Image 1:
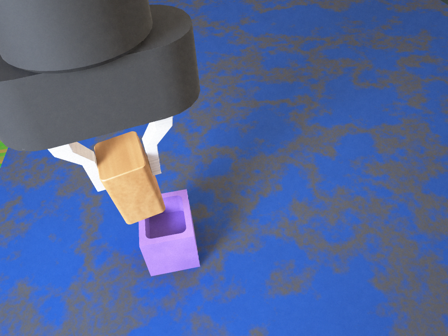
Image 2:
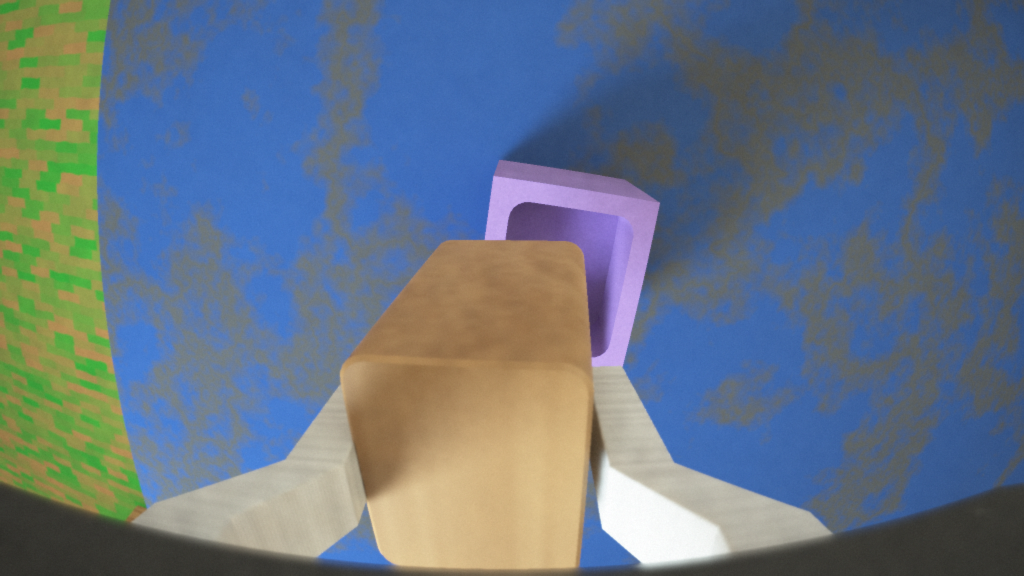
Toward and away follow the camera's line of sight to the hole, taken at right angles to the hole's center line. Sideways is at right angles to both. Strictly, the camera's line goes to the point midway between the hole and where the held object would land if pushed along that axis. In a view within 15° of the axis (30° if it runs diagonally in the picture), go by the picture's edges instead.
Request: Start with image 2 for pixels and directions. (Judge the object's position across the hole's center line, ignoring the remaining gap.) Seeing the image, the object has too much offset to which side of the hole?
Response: The left
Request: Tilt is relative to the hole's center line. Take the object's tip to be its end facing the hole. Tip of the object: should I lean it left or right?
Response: Left.
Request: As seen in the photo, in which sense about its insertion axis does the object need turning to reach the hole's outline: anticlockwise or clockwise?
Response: clockwise
